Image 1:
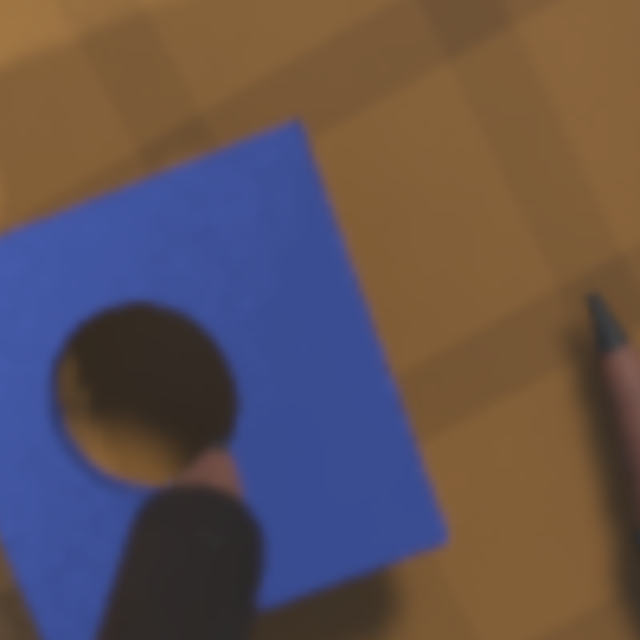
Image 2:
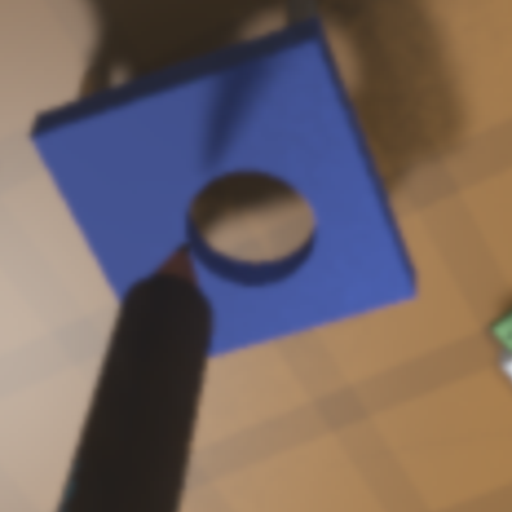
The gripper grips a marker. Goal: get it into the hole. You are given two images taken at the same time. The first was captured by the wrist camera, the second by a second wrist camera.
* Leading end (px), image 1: (222, 444)
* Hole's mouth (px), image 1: (143, 401)
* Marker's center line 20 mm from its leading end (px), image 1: (204, 517)
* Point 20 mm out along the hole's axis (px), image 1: (120, 432)
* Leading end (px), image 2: (184, 246)
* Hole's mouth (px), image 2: (250, 229)
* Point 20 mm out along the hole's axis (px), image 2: (242, 301)
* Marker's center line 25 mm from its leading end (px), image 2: (168, 311)
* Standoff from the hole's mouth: 9.8 mm
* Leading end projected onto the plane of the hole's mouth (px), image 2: (190, 213)
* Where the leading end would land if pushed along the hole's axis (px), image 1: (230, 428)
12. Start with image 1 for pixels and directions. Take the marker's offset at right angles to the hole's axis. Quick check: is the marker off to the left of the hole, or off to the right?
It's off to the right.
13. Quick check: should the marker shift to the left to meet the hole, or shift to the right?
It should shift to the left.
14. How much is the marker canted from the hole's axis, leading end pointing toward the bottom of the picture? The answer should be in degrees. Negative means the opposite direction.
-11
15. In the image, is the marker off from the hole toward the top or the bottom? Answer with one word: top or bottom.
bottom
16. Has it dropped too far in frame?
Yes
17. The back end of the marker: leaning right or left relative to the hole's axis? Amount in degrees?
1° left
